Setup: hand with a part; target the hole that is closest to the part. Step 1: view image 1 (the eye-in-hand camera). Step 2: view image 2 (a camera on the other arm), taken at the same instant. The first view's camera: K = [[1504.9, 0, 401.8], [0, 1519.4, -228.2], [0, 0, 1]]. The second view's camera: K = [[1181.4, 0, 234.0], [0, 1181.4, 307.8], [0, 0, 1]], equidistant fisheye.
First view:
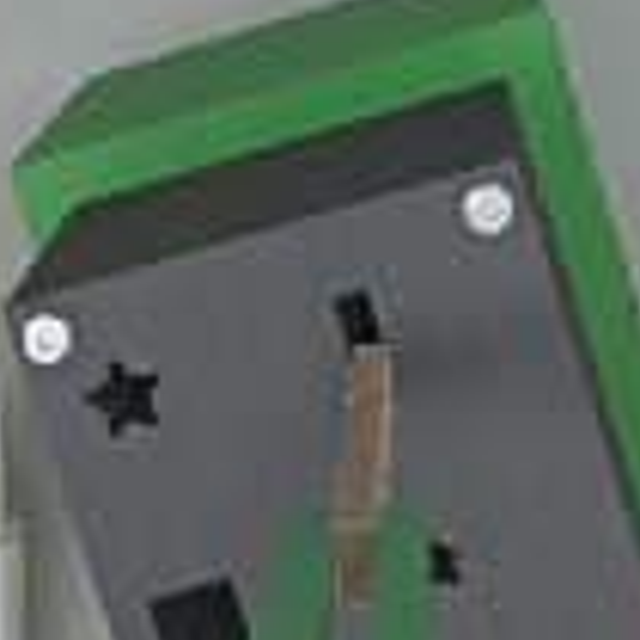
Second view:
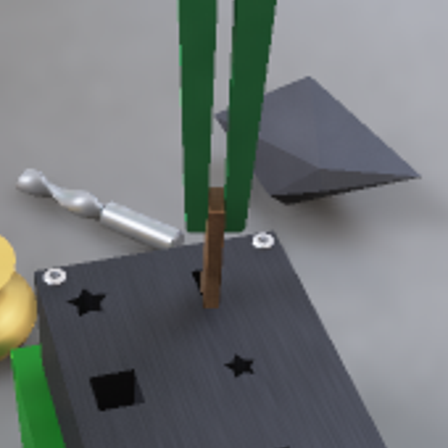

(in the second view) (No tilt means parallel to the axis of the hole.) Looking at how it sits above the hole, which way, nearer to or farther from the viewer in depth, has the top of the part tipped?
Toward the viewer
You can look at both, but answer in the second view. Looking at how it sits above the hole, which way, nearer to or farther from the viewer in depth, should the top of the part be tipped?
Away from the viewer
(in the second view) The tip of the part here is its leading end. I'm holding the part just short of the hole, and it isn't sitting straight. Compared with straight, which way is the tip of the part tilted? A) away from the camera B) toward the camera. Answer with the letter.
A
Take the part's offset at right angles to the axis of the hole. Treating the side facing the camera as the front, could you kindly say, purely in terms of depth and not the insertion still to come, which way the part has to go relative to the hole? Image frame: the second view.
Toward the back
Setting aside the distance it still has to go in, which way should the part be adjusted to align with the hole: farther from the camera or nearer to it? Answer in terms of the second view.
Farther
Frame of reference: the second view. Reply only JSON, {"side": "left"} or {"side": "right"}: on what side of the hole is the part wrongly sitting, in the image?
{"side": "right"}
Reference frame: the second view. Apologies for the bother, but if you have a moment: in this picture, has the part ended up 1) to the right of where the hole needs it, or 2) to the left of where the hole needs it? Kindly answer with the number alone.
1
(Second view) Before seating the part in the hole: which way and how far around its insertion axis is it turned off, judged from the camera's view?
clockwise 13.6°
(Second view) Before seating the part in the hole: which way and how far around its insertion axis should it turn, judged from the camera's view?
counterclockwise 13.6°
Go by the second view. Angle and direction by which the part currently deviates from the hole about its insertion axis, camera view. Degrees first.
13.6° clockwise
